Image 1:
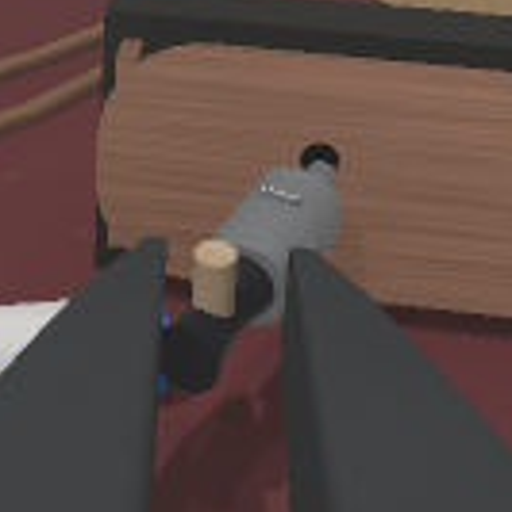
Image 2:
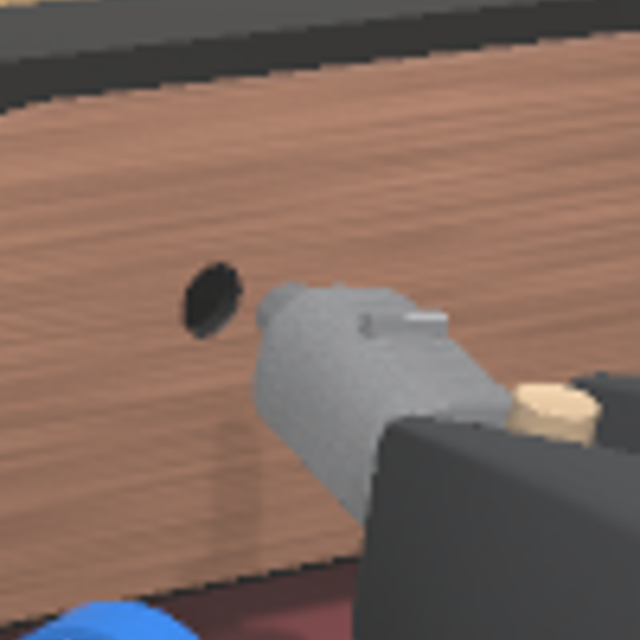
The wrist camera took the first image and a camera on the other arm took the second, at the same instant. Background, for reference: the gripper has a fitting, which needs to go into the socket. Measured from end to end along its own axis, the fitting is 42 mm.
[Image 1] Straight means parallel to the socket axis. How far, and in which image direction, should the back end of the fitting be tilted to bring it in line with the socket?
21° to the right
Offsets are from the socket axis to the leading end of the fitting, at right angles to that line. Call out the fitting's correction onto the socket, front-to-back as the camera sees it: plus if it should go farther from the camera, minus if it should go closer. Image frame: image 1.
+1.3 mm
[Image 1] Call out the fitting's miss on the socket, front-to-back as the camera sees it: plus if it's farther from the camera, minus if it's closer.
-1.3 mm
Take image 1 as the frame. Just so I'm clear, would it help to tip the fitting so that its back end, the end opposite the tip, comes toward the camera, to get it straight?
Yes
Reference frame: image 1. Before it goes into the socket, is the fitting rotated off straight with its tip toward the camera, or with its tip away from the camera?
It's rotated with its tip toward the camera.
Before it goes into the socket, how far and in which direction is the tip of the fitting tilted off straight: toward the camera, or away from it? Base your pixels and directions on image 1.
3° toward the camera
